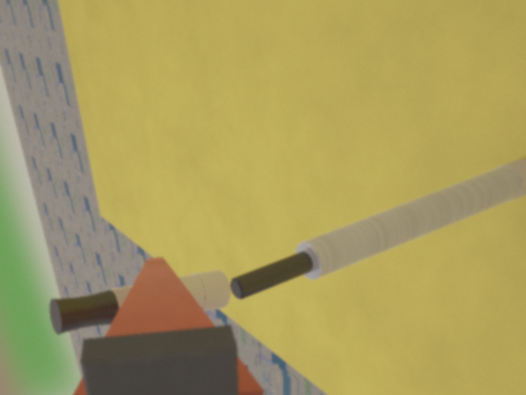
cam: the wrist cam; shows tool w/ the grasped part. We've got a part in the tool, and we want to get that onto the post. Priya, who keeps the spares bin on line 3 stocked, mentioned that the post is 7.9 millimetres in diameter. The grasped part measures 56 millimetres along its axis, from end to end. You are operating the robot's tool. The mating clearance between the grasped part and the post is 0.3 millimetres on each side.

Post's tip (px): (235, 289)
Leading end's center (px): (220, 288)
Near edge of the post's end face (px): (239, 287)
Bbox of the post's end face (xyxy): [229, 280, 240, 298]
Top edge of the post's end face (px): (231, 280)
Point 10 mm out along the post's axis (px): (209, 299)
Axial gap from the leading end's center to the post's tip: 5.3 mm
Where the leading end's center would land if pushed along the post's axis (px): (234, 283)

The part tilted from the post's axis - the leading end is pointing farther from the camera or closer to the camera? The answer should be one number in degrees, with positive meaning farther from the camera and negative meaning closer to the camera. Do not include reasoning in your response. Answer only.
8
